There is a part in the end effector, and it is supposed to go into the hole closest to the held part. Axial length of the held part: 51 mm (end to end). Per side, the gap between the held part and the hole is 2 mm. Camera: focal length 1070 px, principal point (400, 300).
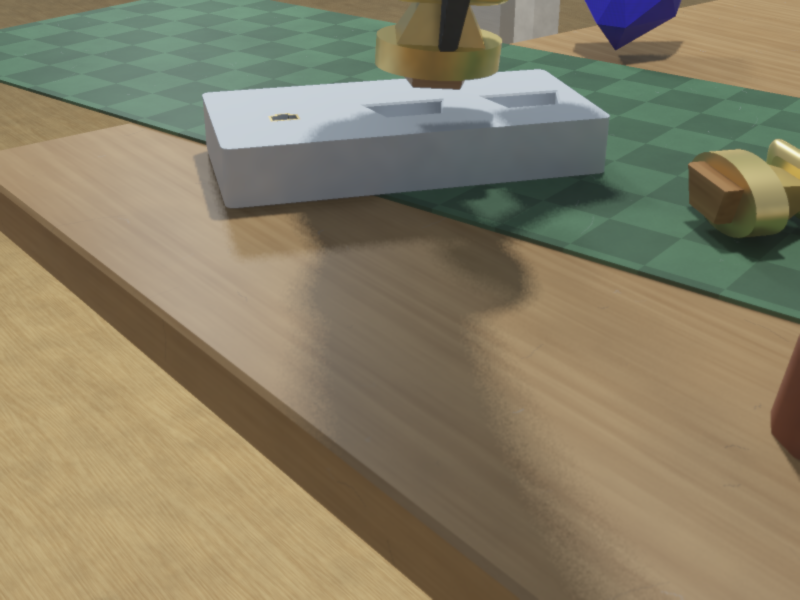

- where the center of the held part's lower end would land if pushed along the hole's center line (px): (434, 111)
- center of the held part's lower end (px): (435, 81)
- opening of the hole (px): (408, 108)
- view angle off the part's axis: 64°
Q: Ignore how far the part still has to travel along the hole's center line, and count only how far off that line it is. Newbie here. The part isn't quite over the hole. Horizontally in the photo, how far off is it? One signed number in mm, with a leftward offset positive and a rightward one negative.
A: -12.5 mm
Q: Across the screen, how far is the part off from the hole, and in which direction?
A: 12.5 mm to the right
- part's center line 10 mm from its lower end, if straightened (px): (435, 60)
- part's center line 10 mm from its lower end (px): (437, 61)
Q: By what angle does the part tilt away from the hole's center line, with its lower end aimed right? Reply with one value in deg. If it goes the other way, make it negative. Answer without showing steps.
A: -4
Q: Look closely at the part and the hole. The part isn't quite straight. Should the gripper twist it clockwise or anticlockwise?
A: anticlockwise
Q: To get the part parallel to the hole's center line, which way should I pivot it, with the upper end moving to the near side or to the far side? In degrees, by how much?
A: far side, 10°
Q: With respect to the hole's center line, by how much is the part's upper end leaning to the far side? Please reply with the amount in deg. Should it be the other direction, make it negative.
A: -10
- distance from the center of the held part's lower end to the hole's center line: 1.33 cm
